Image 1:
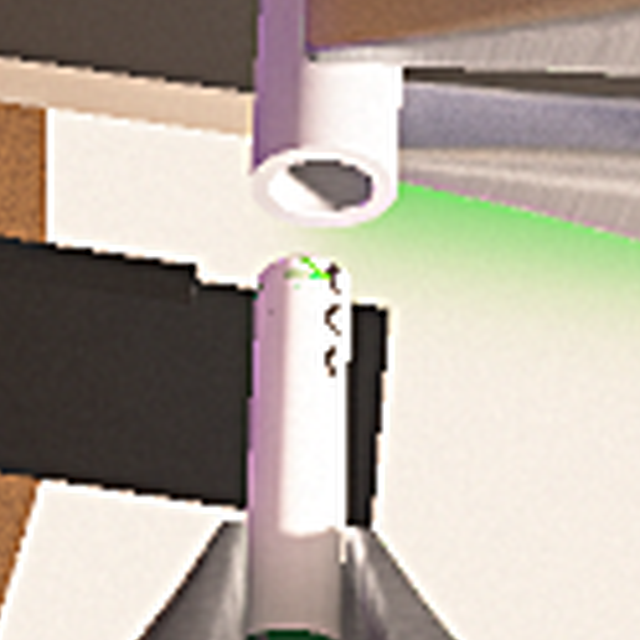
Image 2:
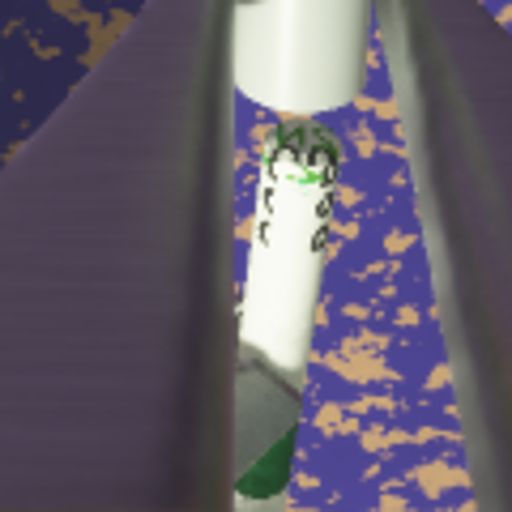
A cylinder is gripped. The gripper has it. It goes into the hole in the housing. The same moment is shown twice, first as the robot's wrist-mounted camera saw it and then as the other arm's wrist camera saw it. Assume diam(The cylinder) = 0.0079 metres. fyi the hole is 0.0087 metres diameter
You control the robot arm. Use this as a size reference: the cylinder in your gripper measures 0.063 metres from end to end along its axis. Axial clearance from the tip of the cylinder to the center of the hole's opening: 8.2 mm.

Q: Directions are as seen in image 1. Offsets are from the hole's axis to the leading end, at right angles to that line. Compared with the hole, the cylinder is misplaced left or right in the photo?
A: Left
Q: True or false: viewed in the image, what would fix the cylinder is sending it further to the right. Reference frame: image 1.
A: True
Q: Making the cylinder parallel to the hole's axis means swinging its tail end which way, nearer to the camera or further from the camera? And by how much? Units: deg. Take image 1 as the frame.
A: 4° further
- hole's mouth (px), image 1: (322,189)
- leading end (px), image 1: (302,274)
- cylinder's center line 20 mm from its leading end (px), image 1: (296,479)
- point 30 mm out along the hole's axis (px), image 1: (310,504)
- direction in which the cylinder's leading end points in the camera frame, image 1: [0.05, -0.89, 0.45]
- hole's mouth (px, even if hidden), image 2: (299,74)
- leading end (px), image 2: (304,135)
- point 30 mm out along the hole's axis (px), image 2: (287,311)
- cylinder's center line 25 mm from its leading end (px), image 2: (277,325)
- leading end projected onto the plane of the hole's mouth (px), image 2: (308,66)
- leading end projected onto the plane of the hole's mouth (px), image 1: (306,194)
